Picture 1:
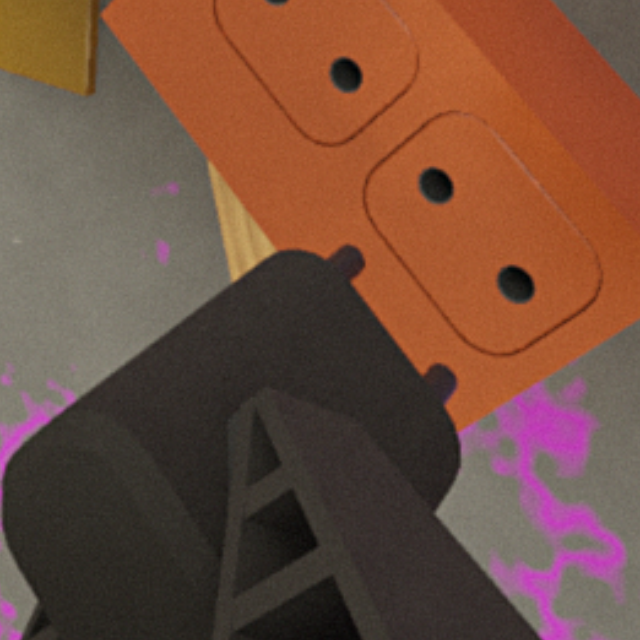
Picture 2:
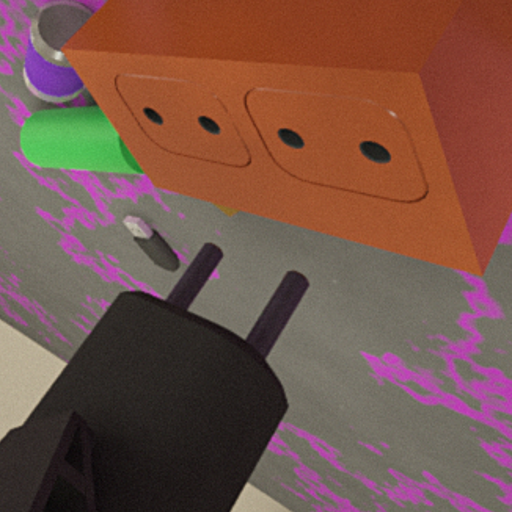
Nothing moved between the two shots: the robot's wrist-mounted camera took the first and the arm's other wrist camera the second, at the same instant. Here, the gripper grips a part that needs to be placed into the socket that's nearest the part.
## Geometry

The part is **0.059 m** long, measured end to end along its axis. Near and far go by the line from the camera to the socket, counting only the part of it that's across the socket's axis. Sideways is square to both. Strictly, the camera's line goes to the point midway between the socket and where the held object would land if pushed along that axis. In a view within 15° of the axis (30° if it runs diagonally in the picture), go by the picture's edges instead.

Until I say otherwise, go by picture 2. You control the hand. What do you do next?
It's lined up and straight, so slide it straight in.
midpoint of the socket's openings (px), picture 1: [475, 234]
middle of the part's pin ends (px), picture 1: [397, 316]
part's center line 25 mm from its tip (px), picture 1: [307, 411]
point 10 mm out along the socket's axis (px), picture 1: [451, 259]
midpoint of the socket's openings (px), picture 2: [330, 145]
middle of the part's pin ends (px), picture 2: [255, 261]
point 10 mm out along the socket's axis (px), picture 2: [307, 181]
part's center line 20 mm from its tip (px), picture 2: [194, 354]
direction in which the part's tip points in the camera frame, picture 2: [0.58, -0.70, 0.42]
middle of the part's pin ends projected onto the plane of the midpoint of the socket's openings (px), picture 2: [330, 145]
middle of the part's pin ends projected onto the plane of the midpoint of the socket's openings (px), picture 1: [474, 234]
